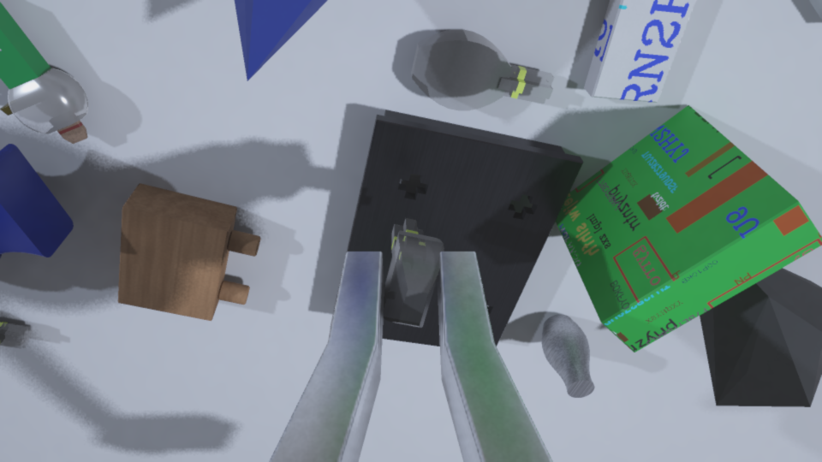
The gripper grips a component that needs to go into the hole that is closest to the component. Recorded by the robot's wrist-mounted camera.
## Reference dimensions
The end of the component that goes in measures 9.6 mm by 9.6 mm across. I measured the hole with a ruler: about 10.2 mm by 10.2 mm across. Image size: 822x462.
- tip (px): [407, 231]
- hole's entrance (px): [413, 186]
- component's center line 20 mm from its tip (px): [409, 260]
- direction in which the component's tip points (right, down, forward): [-0.04, -0.41, 0.91]
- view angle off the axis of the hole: 31 deg
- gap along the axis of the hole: 22.3 mm
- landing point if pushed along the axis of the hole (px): [405, 195]
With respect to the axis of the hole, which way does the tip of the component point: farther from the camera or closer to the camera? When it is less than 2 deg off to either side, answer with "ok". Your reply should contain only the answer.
farther
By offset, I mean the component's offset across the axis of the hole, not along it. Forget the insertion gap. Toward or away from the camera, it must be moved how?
Toward the camera
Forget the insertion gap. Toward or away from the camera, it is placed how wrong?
Too far away from the camera
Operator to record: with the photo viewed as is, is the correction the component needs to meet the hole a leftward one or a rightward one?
Rightward
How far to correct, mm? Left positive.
-3.2 mm
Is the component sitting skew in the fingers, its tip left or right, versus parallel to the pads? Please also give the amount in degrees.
2 deg left
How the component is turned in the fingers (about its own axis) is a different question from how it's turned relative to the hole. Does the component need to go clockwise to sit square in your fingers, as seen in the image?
No
